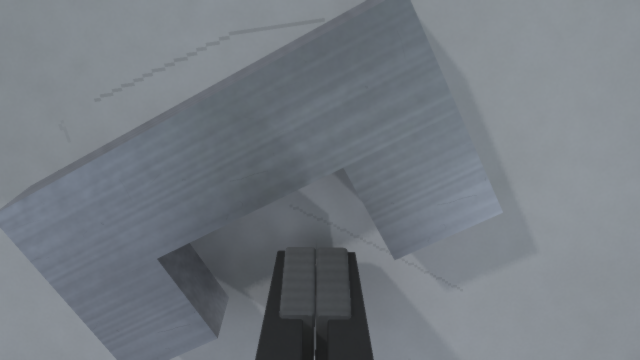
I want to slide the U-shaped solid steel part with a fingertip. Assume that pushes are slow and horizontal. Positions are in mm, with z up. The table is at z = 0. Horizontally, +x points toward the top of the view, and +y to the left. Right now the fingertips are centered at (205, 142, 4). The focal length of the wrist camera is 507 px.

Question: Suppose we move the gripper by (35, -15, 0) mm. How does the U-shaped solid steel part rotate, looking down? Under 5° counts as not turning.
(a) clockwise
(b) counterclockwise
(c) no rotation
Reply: b
